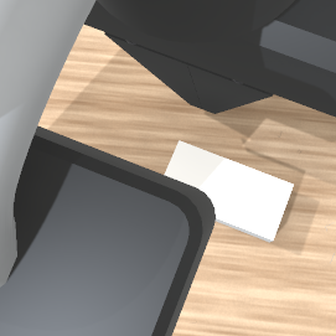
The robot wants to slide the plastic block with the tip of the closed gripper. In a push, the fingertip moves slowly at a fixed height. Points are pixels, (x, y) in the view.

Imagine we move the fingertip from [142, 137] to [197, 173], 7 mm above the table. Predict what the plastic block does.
It slides along with almost no turn.
